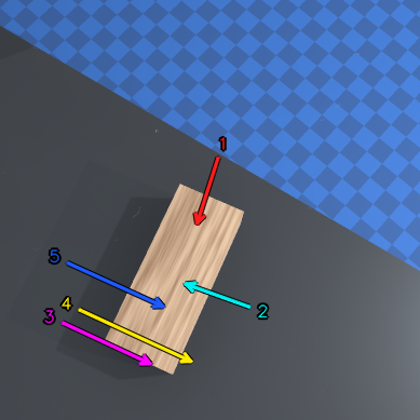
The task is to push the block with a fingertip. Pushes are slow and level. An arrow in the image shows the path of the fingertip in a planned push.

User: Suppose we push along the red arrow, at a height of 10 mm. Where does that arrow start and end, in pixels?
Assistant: From [218, 158] to [197, 223]

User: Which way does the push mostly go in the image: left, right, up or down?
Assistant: down

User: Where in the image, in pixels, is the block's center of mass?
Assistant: [176, 279]

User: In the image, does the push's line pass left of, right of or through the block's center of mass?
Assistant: Through it

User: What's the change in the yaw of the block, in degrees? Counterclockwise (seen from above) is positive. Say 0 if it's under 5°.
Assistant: 0
